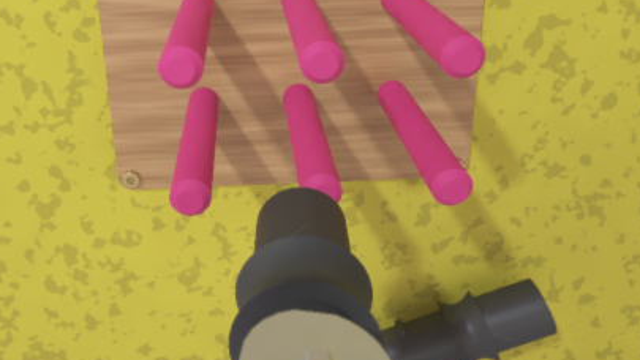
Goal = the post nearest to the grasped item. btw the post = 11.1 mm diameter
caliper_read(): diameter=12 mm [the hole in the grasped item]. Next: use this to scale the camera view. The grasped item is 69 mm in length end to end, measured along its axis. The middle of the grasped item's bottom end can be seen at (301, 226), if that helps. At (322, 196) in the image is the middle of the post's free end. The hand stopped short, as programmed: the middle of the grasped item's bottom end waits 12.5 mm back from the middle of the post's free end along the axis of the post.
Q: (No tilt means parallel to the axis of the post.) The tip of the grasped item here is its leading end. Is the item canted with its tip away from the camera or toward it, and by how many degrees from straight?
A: Tip away from the camera, 3°
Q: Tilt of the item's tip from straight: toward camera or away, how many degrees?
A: Away, 3°
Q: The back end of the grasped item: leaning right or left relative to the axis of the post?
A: left
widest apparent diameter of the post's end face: 27 px
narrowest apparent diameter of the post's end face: 24 px
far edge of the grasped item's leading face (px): (309, 264)
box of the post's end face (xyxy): [309, 184, 336, 208]
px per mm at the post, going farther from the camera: 3.3
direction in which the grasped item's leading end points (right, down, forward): [0.06, -0.28, 0.96]
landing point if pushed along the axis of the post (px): (296, 197)
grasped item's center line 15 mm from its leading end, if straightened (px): (308, 267)
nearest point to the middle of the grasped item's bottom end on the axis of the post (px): (329, 225)
